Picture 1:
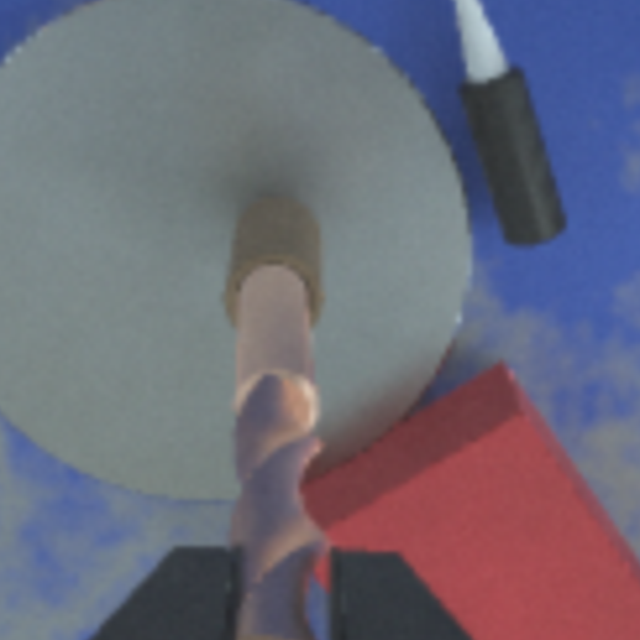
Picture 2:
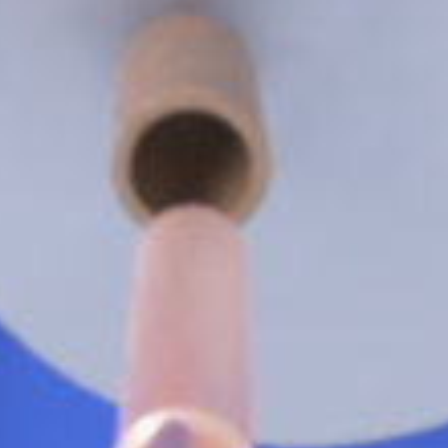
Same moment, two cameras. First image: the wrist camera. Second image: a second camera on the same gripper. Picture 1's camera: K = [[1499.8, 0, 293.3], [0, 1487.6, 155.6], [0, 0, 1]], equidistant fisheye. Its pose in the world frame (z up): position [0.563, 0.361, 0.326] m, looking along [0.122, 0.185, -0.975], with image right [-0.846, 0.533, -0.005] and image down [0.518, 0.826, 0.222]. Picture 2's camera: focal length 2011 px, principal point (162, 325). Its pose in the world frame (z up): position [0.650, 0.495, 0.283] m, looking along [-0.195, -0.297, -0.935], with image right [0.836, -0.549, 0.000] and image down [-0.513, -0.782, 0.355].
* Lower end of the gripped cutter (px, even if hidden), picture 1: (273, 294)
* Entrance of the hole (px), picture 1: (273, 300)
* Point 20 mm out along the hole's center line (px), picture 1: (272, 334)
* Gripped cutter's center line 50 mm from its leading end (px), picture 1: (275, 390)
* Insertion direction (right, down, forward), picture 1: [0.00, -0.22, 0.98]
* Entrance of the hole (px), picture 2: (190, 169)
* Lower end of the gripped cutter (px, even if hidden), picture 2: (192, 253)
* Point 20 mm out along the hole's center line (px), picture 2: (193, 219)
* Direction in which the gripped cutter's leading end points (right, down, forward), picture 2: [0.03, -0.37, 0.93]
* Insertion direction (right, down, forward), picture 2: [0.00, -0.35, 0.93]
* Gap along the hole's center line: 14.4 mm
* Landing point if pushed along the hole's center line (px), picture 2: (190, 215)
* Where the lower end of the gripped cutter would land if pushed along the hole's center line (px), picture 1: (274, 271)
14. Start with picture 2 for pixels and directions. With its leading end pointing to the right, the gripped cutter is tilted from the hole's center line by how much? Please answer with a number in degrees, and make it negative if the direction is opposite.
2
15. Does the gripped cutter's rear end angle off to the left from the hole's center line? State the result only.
Yes
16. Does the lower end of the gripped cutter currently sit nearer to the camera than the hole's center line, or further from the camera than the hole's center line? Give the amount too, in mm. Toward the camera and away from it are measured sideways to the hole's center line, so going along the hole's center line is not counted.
Further, 5.9 mm
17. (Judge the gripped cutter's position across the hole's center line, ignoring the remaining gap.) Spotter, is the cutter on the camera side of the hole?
No
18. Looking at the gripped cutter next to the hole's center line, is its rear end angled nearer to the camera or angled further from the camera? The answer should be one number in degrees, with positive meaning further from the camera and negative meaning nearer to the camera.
1
